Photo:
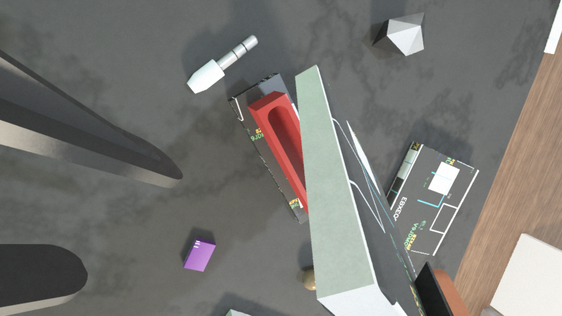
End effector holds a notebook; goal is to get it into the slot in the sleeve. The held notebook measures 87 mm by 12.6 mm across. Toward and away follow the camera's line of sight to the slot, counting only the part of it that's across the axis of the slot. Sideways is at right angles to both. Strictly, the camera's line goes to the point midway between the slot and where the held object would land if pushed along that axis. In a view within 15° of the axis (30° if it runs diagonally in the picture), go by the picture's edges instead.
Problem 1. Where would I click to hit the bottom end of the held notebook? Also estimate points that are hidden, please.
[344, 139]
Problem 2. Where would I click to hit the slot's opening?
[304, 166]
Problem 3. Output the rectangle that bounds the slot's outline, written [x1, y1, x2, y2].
[268, 105, 333, 216]
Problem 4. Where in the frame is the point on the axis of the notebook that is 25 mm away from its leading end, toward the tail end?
[353, 170]
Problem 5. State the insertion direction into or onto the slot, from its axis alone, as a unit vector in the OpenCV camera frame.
[-0.33, -0.29, 0.90]
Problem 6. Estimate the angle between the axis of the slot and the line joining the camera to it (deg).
31
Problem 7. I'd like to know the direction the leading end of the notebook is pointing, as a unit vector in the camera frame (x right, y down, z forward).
[0.00, -0.63, 0.78]
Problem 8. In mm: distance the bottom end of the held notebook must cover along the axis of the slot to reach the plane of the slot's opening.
34 mm
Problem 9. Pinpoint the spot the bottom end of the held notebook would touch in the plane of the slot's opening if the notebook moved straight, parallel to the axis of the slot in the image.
[315, 127]
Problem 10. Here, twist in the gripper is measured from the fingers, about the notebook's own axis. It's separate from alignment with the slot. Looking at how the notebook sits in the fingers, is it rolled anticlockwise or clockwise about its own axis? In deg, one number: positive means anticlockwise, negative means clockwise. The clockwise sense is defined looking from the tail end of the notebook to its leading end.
31
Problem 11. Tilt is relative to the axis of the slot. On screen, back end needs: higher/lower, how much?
Higher, 28°
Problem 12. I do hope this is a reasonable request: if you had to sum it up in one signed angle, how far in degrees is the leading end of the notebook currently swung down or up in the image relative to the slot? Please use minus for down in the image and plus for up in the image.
+28°
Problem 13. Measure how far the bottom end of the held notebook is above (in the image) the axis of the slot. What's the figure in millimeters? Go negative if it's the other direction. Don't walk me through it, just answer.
25
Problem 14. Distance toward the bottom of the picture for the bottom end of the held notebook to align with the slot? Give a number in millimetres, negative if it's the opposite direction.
25
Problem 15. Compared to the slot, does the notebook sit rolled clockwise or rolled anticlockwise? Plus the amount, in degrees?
7° anticlockwise
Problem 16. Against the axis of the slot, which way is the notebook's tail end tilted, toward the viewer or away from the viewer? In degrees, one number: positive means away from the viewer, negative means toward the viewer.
-4
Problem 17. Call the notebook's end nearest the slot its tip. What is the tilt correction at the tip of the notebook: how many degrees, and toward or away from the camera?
4° toward the camera
